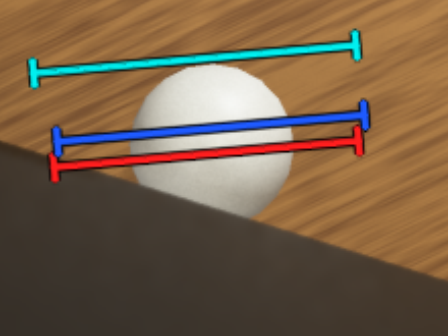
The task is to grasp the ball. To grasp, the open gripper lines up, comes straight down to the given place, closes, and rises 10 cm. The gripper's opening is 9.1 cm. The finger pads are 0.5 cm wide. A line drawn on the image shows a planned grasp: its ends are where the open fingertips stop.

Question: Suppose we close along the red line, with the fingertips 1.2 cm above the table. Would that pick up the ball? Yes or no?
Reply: Yes
